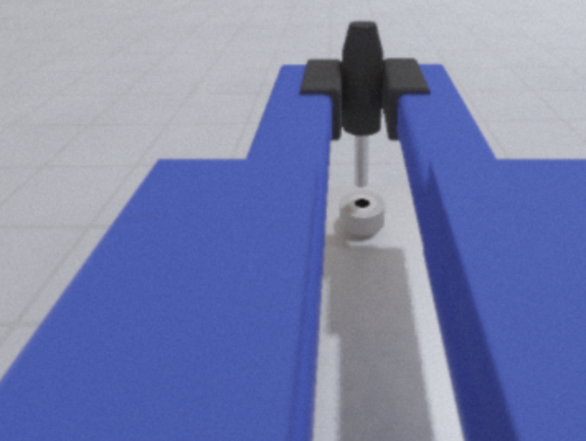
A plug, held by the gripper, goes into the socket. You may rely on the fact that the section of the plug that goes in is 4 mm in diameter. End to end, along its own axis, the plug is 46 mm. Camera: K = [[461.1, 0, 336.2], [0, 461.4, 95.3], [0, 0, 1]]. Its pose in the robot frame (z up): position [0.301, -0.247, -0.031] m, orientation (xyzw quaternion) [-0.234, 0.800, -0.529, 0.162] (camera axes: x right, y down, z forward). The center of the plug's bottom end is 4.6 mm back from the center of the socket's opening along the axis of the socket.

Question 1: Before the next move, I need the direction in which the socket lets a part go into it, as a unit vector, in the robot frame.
[0.00, 0.00, -1.00]
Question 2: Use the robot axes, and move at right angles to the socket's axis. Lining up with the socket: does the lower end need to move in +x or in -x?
-x
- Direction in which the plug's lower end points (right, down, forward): [0.01, 0.92, 0.39]
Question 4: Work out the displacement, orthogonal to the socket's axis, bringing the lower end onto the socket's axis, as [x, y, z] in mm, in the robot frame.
[-1.3, 1.5, 0.0]
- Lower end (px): (361, 185)
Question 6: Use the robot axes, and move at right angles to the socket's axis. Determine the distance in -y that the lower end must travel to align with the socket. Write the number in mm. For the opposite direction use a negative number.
-1.5
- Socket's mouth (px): (362, 203)
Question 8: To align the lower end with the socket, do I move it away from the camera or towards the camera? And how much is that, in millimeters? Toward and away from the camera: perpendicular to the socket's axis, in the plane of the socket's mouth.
2.0 mm towards
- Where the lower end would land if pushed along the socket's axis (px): (360, 198)
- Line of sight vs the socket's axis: 54 degrees
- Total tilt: 0 degrees
